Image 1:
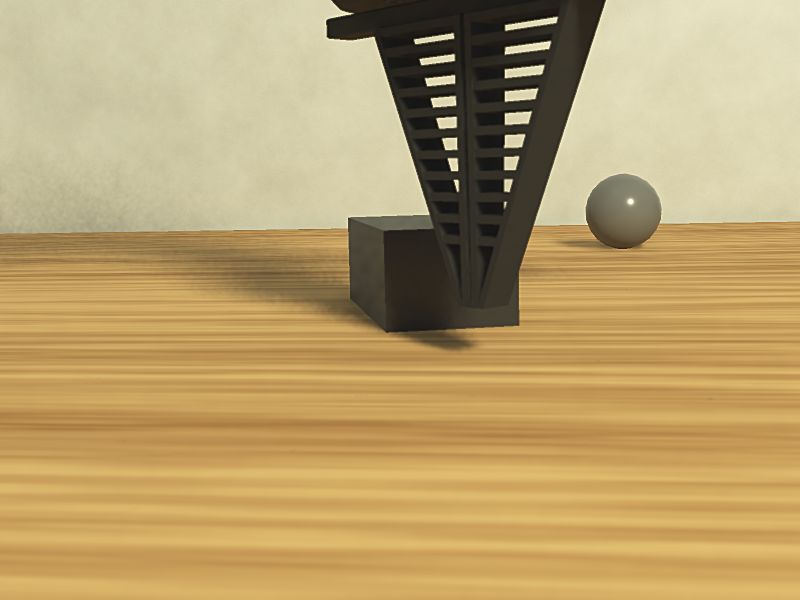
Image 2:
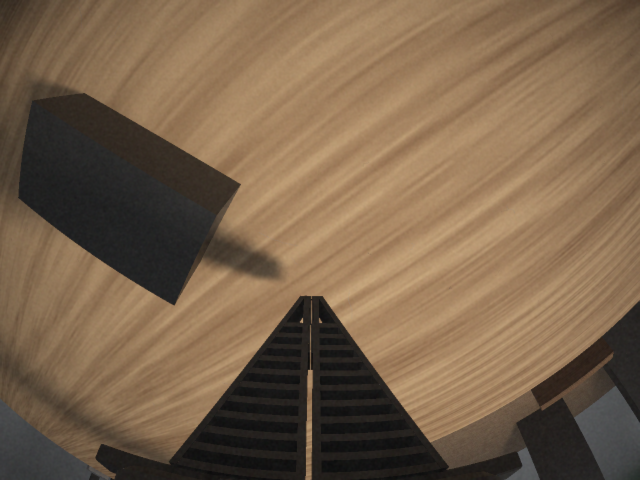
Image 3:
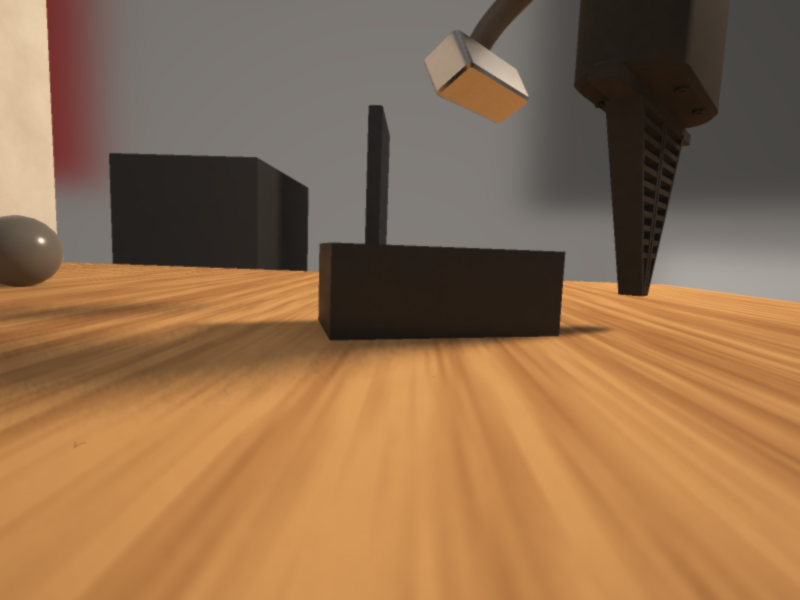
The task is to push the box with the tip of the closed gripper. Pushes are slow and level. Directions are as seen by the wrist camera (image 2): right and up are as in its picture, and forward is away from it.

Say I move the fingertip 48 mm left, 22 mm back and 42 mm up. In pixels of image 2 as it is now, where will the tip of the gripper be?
(184, 203)

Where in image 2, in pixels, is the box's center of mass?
(116, 188)

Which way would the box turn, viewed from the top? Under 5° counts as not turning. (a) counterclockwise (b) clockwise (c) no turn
a
